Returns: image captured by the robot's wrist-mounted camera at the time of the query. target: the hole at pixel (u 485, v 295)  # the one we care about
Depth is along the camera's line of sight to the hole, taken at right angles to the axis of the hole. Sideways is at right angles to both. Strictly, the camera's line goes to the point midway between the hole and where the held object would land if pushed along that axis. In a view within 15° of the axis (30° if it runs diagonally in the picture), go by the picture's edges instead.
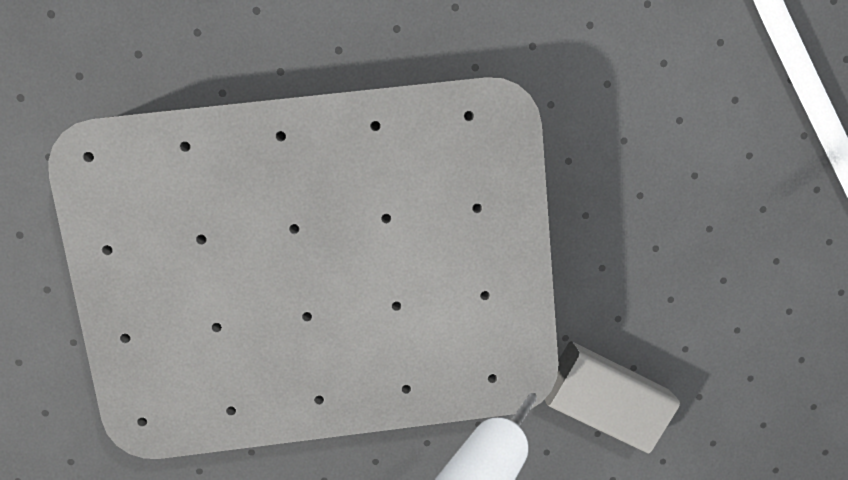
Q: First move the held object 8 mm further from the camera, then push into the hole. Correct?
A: Not yet. That move goes the wrong way. Swing the held object's rear end 17° to the right and 16° further from the camera, pivoting on its tip. Move the held object 8 mm nearer to the camera. Then slide it straight in.
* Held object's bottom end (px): [535, 393]
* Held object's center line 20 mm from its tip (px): [512, 426]
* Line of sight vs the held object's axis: 20°
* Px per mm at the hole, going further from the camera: 3.8
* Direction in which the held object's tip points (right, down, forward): [0.32, -0.10, 0.94]
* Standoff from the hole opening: 44 mm
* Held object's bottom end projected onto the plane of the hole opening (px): [499, 322]
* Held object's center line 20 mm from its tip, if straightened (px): [559, 441]
